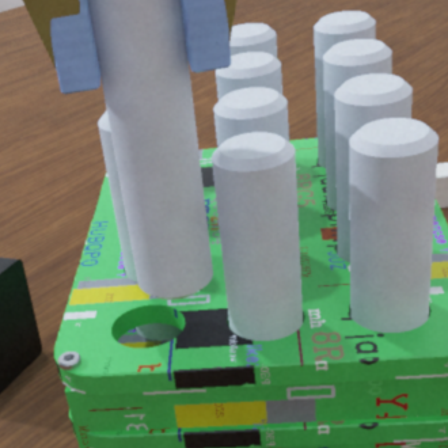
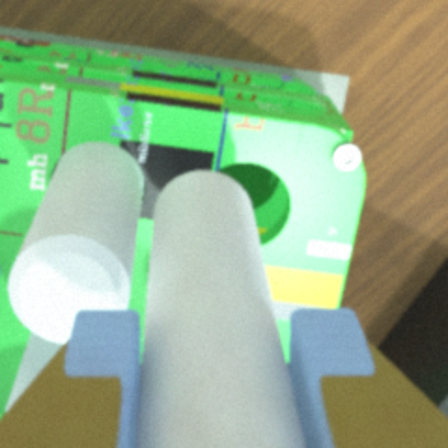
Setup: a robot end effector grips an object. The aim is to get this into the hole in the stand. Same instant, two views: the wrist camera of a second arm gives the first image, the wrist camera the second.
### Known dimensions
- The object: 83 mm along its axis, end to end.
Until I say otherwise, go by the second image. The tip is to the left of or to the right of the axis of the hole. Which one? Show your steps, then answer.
Tip at (202, 213), hole at (244, 206)
Gap along the axis ≈ 14.3 mm
Pushed straight in, it lands at (201, 186)
Its miss has a component of 40.1 px to the left
Scale that way ≈ 4.9 px/mm
Offset = 40.1 / 4.9 = 8.2 mm
Answer: left
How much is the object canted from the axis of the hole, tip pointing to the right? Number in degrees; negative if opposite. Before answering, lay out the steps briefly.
Tip at (202, 213)
50 mm back along its center line: (212, 356)
If it were straight, that would be at (211, 359)
The difference has a component of 1.5 px to the right
At about 7.66 px/mm, that's 1.5 / 7.66 = 0.2 mm
Its tail end leans asin(0.2 / 50) = 0° that way
Answer: 0
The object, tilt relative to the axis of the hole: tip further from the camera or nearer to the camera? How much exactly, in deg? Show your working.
If it were straight, the object would be seen about 22° from end-on
It's seen about 22° from end-on
Its tail end leans 22 - 22 = 0°
Answer: 0°
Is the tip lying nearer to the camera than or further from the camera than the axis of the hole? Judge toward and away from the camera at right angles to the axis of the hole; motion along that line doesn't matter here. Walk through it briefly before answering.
The second image: tip at (202, 213), hole at (244, 206)
The first image: tip at (176, 283), hole at (147, 325)
Let g be the gap along the axis, d the offset away from the second image's camera, and s the offset to the right in the second image
s ≈ -8.2 mm
In the second image it looks -0.1 mm out along the axis: 0.38 g + 0.92 d + 0.06 s = -0.1
In the first image it looks 9.1 mm out along the axis: 0.82 g + 0.57 d - 0.05 s = 9.1
Solving: g = 14.5 mm, d = -5.5 mm
Answer: nearer
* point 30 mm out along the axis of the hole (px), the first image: (130, 224)
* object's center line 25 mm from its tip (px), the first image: (162, 191)
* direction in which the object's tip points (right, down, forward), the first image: [0.15, 0.82, 0.55]
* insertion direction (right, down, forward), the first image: [0.15, 0.83, 0.54]
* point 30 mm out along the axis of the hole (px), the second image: (256, 272)
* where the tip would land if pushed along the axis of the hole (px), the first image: (183, 330)
